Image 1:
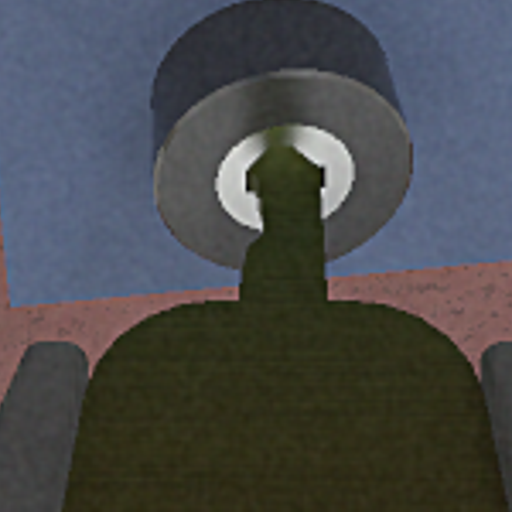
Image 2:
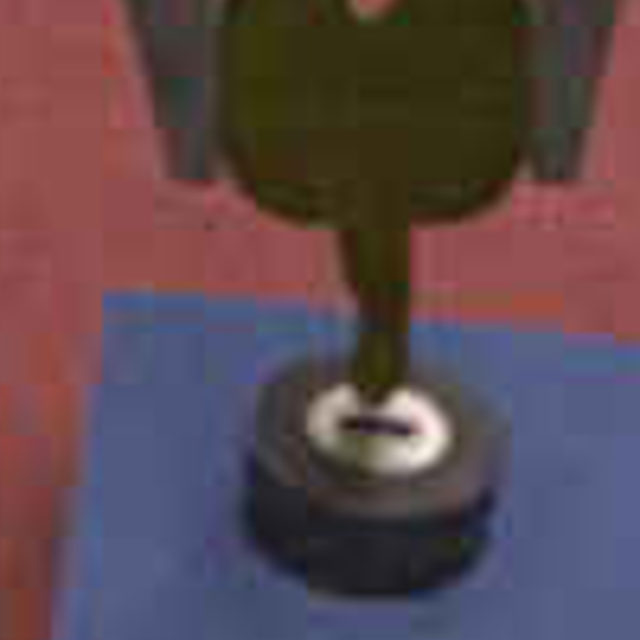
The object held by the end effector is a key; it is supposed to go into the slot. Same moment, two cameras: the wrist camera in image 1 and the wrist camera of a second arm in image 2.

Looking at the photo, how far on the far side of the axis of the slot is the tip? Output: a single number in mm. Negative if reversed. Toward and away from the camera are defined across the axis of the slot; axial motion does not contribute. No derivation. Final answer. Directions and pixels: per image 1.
-3.3
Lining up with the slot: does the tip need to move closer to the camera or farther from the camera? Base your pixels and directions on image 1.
farther
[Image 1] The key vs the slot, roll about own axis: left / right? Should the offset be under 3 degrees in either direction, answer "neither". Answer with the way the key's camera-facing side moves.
neither
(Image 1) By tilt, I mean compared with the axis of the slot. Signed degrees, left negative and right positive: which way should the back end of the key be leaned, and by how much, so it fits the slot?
+5.6°
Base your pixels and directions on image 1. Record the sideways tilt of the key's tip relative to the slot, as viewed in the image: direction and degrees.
Right, 5.6°
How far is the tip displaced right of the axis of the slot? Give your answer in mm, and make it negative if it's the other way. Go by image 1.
0.0
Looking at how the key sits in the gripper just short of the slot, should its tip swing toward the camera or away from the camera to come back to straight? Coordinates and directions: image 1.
Its tip should swing 8.2° toward the camera.
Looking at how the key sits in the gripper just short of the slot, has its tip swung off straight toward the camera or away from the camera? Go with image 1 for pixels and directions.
Its tip has swung 8.2° away from the camera.
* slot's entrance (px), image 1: (285,178)
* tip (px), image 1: (281,155)
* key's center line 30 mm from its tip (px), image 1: (284,444)
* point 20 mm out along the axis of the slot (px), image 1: (318,376)
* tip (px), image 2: (373,402)
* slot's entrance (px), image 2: (378,426)
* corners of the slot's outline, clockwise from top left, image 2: (338,414), (417,422), (418,439), (338,431)
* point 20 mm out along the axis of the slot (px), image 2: (405,251)
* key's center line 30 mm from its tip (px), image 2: (373,110)
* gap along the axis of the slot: 0.4 mm
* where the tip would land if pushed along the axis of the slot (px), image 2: (373,405)
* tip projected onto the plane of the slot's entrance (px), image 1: (280,152)
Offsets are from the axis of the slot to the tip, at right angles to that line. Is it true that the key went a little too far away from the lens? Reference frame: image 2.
Yes
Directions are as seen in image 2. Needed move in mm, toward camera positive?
3.2 mm
